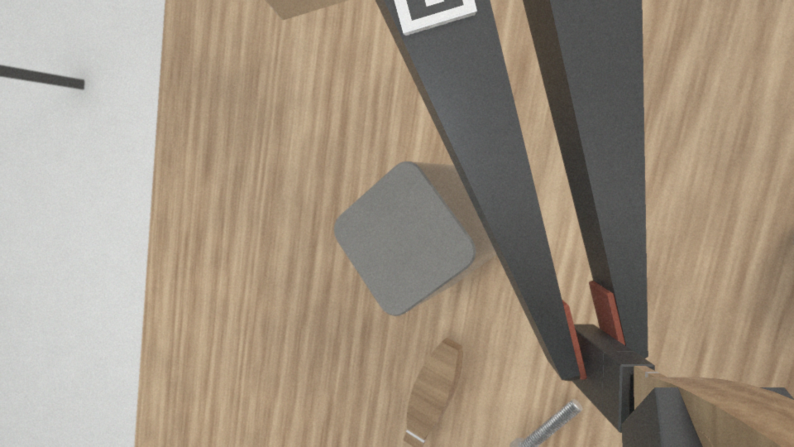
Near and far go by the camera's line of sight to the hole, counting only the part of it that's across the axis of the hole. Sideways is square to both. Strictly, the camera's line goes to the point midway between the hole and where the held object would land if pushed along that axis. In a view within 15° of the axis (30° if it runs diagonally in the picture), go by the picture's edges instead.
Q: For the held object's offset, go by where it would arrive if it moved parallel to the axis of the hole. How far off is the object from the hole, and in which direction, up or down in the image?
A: 2.1 mm up
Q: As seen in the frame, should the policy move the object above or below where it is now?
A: Below
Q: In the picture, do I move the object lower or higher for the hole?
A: Move it lower in the picture.
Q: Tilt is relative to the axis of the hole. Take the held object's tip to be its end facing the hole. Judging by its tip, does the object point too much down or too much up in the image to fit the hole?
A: down
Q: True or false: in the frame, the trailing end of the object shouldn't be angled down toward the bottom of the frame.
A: False
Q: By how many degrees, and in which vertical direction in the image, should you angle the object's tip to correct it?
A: 4° up
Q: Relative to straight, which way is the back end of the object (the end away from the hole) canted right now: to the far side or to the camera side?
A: Camera side
